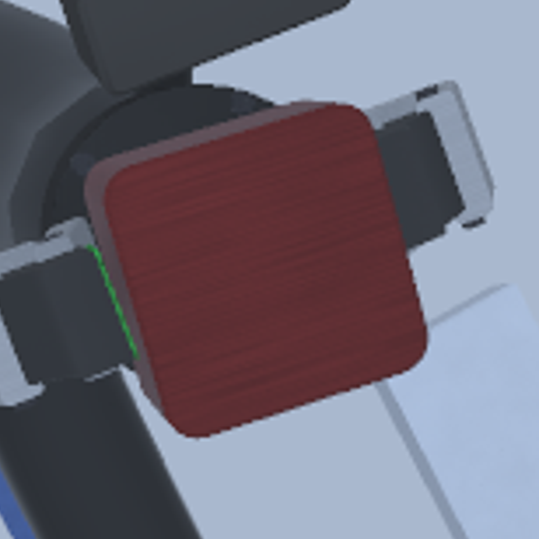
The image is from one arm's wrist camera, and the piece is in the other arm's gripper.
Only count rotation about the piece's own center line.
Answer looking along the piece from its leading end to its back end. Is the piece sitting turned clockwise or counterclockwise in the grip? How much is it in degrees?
4 deg clockwise
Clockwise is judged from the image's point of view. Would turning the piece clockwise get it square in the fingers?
no
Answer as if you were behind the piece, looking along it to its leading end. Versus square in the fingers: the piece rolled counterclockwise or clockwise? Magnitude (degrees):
4 deg counterclockwise
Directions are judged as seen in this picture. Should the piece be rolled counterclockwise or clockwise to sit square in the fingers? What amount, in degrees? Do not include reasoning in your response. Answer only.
4 deg counterclockwise
